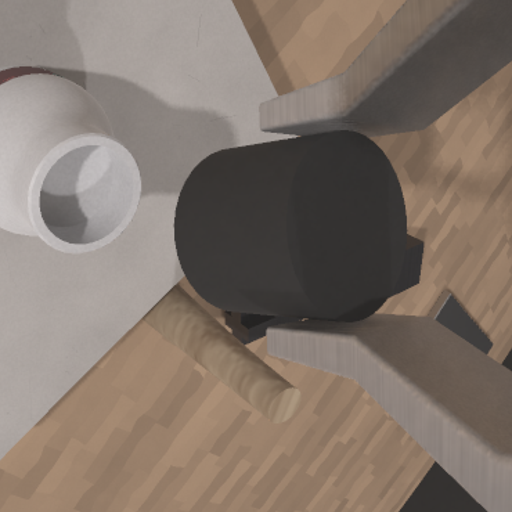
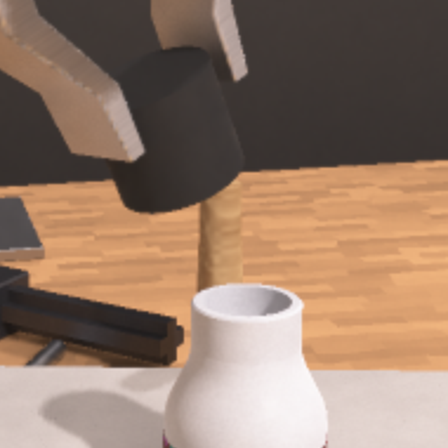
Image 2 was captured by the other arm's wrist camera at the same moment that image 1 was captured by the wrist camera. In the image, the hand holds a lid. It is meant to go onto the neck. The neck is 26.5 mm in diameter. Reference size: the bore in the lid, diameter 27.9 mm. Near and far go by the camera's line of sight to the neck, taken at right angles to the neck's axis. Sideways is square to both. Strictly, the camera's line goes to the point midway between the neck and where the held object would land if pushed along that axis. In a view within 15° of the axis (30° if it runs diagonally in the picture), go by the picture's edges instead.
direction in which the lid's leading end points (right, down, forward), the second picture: [0.38, 0.81, 0.45]
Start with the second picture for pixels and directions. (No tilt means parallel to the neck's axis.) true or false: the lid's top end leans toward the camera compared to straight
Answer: true
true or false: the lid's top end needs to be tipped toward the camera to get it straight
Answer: false
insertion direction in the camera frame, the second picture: [0.05, 0.95, 0.32]
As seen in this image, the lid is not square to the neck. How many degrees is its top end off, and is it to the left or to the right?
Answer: 17.6 degrees, to the left
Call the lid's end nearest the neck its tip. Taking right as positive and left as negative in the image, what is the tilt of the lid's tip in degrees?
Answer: 17.6°
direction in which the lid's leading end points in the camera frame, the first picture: [-0.75, 0.03, 0.66]
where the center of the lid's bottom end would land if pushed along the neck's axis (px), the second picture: (182, 284)
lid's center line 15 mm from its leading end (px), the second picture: (162, 126)
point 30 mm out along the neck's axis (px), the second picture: (248, 180)
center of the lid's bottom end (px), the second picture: (182, 179)
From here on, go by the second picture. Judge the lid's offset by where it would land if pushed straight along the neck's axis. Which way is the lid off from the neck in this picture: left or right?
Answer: left
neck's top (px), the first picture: (87, 195)
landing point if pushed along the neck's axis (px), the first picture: (168, 187)
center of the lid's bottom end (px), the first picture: (239, 229)
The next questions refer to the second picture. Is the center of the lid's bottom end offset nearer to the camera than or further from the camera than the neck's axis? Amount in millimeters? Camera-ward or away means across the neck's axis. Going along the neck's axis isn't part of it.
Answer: 12.0 mm further
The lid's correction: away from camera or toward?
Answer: Toward the camera.
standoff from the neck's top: 27.3 mm
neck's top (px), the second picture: (246, 300)
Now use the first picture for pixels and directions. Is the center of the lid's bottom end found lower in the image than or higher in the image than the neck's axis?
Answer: higher
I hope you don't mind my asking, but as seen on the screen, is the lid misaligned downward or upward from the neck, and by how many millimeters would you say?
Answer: Upward, 11.4 mm
